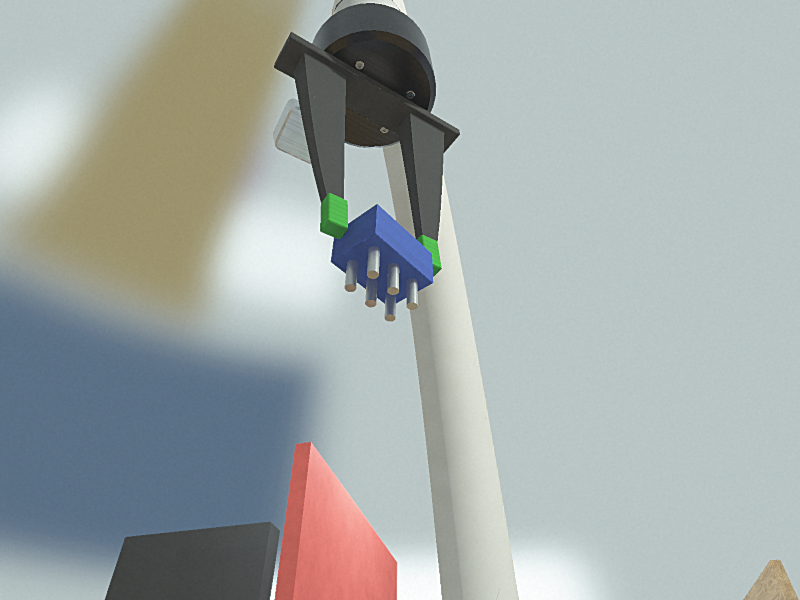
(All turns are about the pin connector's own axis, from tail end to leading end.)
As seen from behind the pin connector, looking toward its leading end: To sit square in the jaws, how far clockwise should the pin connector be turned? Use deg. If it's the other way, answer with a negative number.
15.6

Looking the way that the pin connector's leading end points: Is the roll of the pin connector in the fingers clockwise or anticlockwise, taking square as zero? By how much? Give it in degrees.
15.6° anticlockwise

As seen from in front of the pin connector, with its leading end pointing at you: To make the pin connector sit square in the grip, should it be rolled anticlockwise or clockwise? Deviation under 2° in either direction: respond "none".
Anticlockwise

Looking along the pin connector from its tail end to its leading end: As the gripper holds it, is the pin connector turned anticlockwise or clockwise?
Anticlockwise
